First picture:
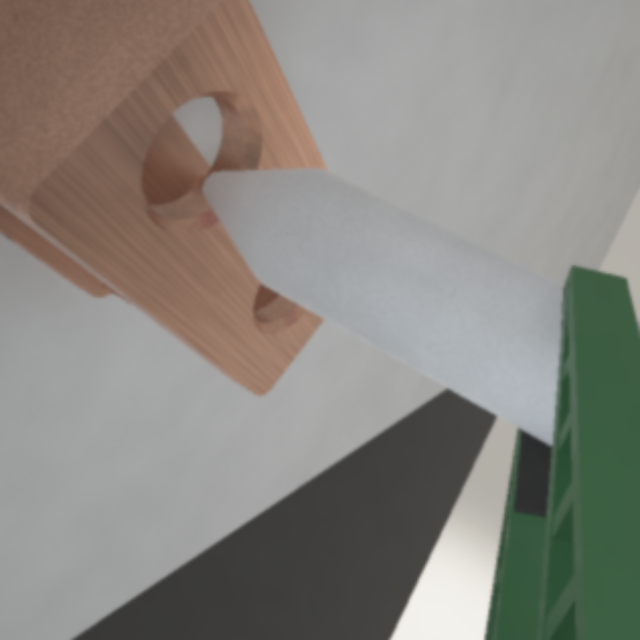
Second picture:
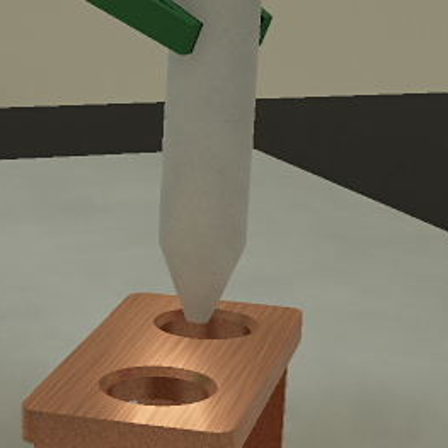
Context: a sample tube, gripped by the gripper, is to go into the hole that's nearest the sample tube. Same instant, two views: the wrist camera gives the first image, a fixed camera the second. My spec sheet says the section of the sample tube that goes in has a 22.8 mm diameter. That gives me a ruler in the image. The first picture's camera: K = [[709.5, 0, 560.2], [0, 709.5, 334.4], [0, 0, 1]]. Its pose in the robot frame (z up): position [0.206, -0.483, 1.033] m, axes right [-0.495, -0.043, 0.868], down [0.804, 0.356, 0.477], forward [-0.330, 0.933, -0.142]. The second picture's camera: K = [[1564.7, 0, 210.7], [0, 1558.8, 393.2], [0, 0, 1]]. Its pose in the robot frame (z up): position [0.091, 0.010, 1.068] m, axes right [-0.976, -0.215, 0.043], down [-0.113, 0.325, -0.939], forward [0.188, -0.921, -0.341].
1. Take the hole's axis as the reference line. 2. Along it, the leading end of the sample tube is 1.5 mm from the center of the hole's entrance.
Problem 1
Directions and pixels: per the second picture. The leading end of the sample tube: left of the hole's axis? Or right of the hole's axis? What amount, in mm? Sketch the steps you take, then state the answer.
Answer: Tip at (197, 321), hole at (206, 323)
Gap along the axis ≈ 1.5 mm
Pushed straight in, it lands at (197, 326)
Its miss has a component of 8.7 px left
Scale that way ≈ 3.83 px/mm
Offset = 8.7 / 3.83 = 2.3 mm
Final answer: 2.3 mm left
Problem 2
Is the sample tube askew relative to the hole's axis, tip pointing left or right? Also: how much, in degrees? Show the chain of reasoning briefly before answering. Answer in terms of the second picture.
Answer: Tip at (197, 321)
50 mm back along its center line: (208, 126)
If it were straight, that would be at (205, 129)
The difference has a component of 2.9 px right
At about 3.99 px/mm, that's 2.9 / 3.99 = 0.7 mm
Its rear end leans asin(0.7 / 50) = 1° that way, so its tip points left
Final answer: 1° left
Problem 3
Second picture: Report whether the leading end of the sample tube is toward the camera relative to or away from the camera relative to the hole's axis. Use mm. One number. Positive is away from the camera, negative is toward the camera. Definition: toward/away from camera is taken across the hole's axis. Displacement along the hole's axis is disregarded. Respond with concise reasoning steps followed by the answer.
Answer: The second picture: tip at (197, 321), hole at (206, 323)
The first picture: tip at (216, 186), hole at (206, 165)
Let g be the gap along the axis, d the offset away from the second picture's camera, and s the offset to the right in the second picture
s ≈ -2.3 mm
In the second picture it looks 0.4 mm out along the axis: 0.95 g + 0.3 d = 0.4
In the first picture it looks 3.0 mm out along the axis: 0.8 g - 0.6 d + 0.06 s = 3.0
Solving: g = 1.5 mm, d = -3.3 mm
Final answer: -3.3
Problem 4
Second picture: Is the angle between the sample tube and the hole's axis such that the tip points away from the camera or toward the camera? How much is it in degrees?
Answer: 8° toward
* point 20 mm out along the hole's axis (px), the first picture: (297, 215)
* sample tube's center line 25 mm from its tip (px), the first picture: (320, 240)
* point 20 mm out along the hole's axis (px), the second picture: (209, 249)
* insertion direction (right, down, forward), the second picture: [-0.04, 0.94, 0.34]
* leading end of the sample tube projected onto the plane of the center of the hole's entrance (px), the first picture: (209, 183)
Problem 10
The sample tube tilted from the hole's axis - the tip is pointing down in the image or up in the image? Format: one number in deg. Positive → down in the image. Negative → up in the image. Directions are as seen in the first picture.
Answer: +2
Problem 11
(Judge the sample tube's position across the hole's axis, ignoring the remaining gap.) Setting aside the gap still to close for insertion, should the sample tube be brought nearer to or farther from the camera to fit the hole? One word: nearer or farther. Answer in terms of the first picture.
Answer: nearer
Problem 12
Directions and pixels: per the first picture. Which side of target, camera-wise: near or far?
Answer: Far.
